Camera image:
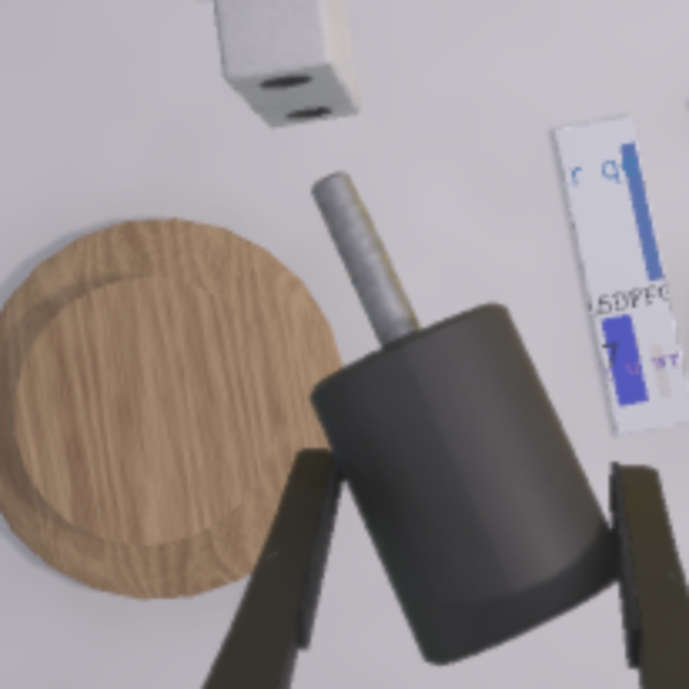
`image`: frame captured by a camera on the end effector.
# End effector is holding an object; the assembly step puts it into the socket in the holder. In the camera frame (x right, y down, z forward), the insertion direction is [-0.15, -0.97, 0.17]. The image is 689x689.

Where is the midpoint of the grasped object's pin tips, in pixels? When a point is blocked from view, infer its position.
[337, 193]
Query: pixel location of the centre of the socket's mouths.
[297, 98]
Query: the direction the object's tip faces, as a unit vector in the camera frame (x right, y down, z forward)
[-0.42, -0.89, 0.19]
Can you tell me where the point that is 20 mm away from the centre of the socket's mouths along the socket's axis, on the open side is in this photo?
[322, 271]
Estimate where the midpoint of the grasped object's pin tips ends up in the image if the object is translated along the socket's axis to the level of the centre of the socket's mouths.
[321, 86]
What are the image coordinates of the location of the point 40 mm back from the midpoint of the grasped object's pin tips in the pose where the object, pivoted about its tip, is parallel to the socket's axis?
[390, 563]
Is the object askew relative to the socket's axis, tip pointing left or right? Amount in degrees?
Left, 16.0°
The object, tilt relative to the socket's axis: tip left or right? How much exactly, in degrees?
Left, 16.0°
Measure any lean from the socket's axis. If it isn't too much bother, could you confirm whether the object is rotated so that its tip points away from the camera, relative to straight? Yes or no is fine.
Yes
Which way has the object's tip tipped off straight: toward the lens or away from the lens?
Away from the lens, by 2.8°.
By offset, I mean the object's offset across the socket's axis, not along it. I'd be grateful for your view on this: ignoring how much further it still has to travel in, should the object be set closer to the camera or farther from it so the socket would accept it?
farther
